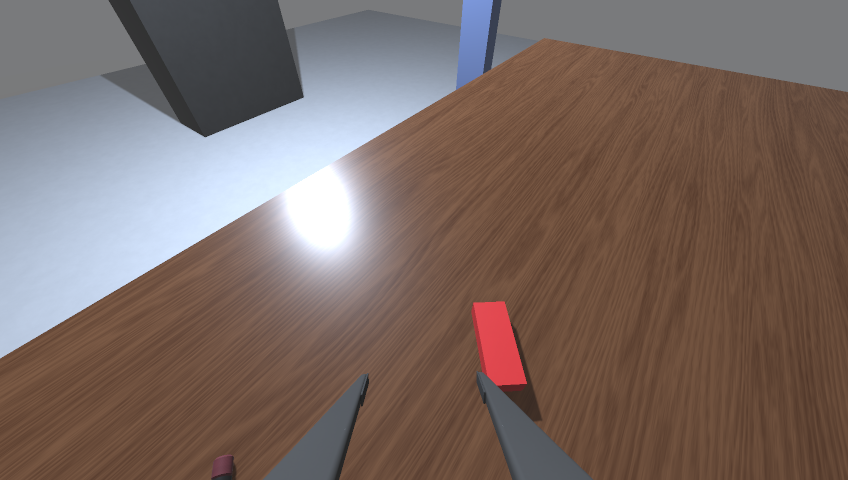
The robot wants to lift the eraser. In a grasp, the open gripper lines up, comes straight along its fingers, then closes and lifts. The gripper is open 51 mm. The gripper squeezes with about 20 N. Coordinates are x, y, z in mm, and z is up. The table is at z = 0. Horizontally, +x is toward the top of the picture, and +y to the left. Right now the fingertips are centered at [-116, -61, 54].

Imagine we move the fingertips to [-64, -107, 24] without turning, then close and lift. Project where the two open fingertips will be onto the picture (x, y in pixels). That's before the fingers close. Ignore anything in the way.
[454, 313] and [530, 312]

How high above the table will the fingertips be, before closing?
24 mm

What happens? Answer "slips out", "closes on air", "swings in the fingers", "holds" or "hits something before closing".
closes on air
